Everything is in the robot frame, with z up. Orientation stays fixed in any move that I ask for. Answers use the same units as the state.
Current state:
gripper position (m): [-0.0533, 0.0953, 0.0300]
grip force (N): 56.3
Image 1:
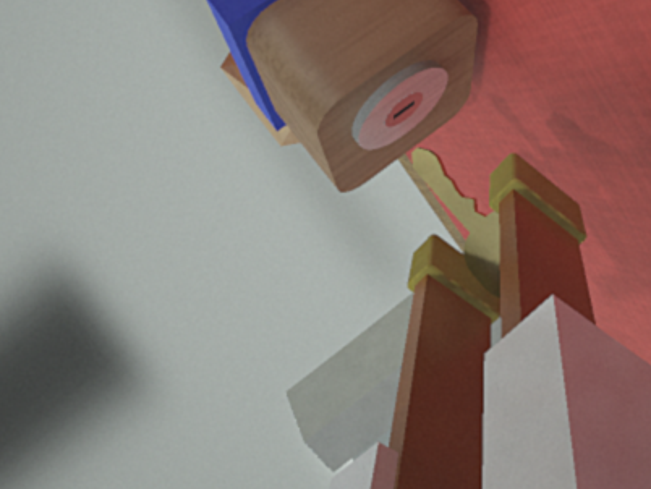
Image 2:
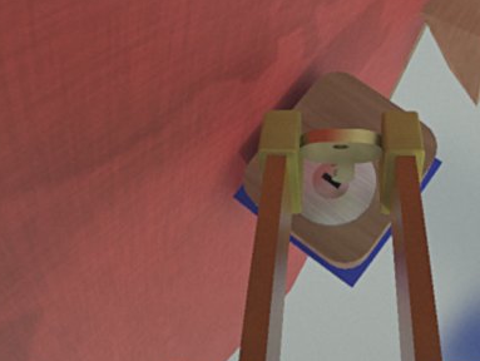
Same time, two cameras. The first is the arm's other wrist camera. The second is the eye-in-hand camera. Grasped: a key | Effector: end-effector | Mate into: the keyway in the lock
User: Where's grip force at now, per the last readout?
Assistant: 56.3 N
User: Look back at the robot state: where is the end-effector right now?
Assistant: [-0.0533, 0.0953, 0.0300]
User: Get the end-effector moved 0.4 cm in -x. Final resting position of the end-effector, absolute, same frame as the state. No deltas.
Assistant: [-0.0573, 0.0953, 0.0300]
